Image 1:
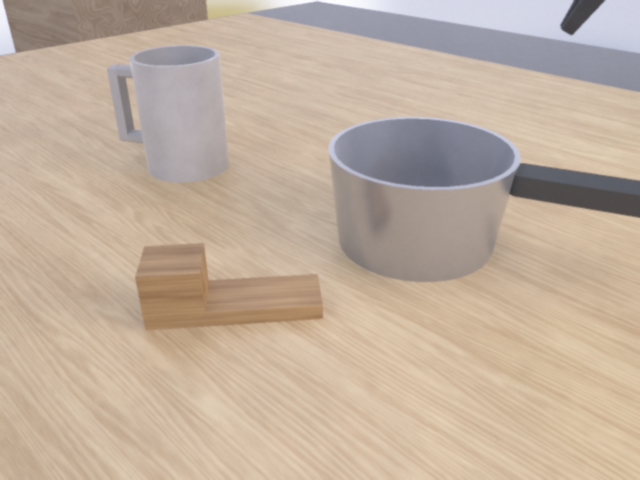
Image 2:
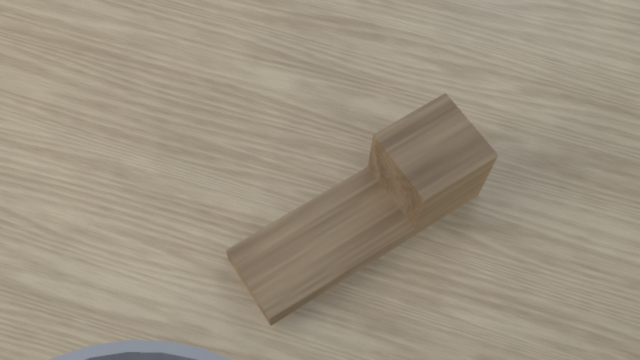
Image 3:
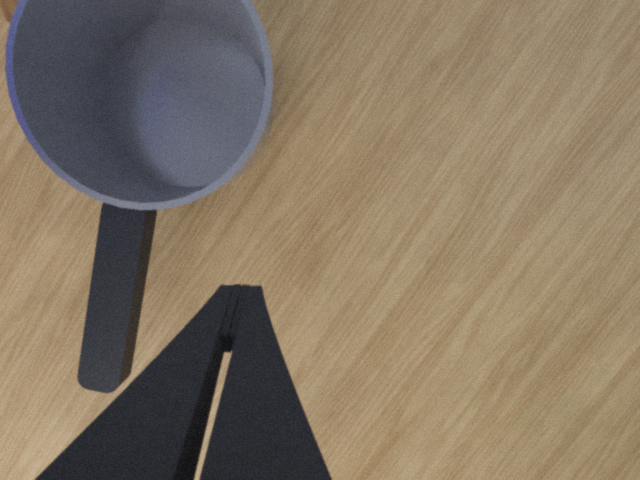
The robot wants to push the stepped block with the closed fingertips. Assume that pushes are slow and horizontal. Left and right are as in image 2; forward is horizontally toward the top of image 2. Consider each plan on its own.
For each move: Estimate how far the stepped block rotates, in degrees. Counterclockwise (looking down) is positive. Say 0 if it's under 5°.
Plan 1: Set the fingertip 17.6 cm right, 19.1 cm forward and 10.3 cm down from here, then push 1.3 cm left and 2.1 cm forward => 13
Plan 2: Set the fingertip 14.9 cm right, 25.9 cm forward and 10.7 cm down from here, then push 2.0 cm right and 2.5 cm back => -19
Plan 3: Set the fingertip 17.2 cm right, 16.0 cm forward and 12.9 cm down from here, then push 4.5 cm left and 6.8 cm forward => -56
